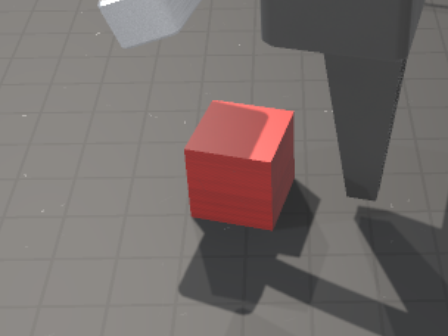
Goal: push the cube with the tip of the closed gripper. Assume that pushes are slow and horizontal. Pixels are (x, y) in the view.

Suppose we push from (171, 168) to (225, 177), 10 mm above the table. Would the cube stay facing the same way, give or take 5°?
Yes.
